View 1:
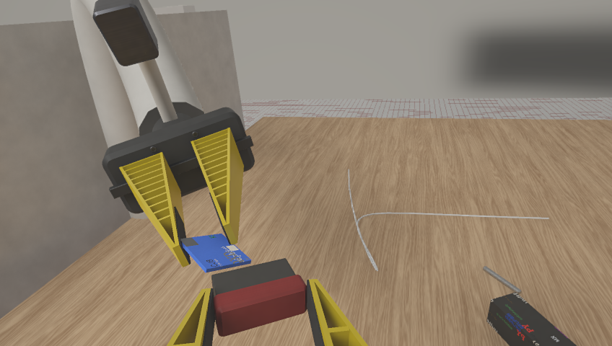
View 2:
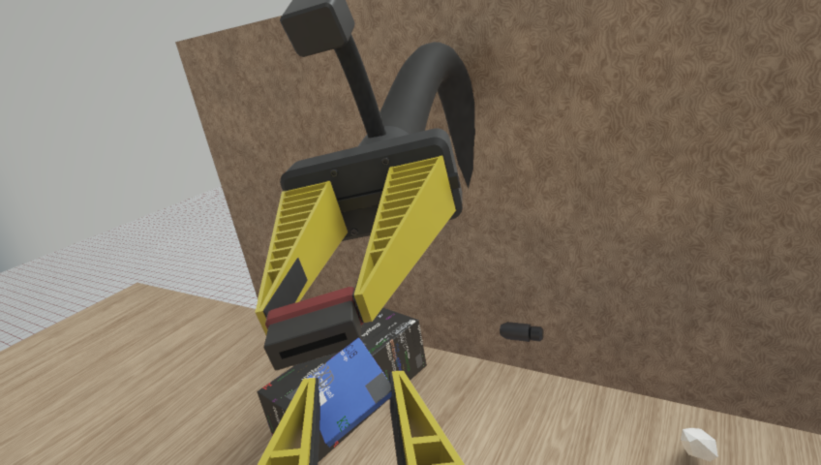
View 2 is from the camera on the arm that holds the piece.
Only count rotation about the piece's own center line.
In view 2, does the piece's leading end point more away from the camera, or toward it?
away
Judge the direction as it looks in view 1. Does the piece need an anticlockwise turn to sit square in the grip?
yes
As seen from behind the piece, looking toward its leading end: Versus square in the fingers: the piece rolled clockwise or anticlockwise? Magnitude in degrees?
anticlockwise, 30°
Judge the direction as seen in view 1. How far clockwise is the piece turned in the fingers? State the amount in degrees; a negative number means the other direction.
30
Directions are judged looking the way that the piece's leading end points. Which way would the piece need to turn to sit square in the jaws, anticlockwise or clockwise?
clockwise
